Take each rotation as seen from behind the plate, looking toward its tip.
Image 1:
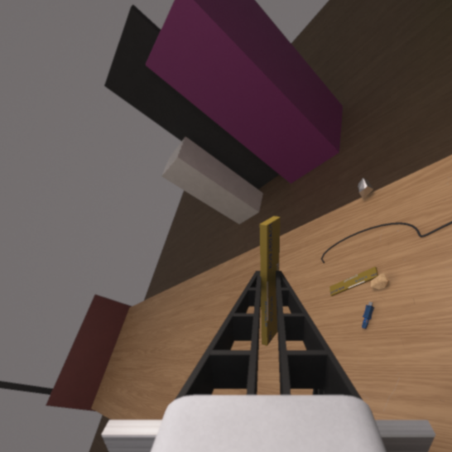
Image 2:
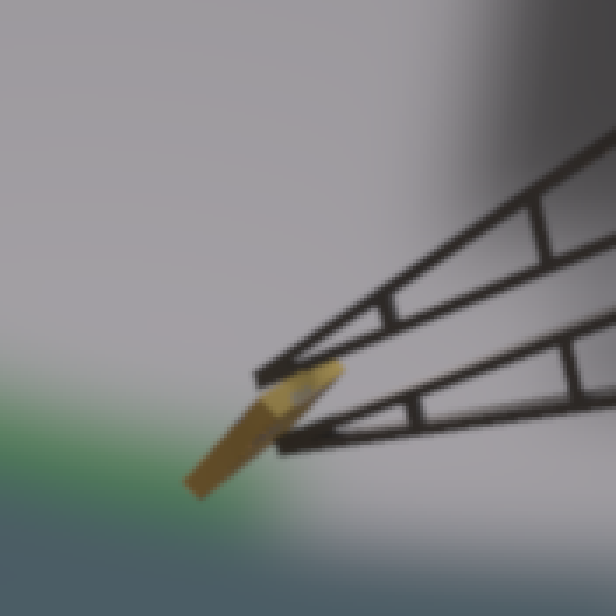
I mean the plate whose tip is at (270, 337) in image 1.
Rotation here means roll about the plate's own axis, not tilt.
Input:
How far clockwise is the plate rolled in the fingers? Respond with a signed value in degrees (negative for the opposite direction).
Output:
26
